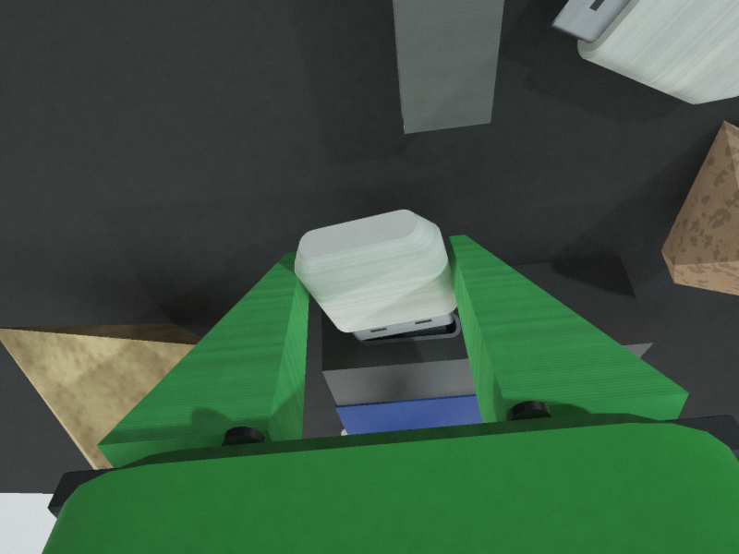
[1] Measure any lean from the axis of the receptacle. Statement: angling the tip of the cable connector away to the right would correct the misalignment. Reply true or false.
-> false
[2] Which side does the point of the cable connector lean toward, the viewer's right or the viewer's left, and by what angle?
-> The viewer's right, 11°
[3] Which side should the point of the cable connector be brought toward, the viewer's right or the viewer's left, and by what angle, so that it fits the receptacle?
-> The viewer's left, 11°
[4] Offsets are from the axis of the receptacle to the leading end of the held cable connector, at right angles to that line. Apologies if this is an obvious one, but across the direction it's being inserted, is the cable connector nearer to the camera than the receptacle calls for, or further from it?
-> nearer
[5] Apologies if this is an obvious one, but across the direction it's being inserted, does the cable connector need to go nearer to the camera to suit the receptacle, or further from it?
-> further
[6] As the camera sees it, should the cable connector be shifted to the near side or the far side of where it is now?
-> the far side
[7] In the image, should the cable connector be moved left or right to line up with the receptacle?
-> Right
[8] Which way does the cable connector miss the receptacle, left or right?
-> left
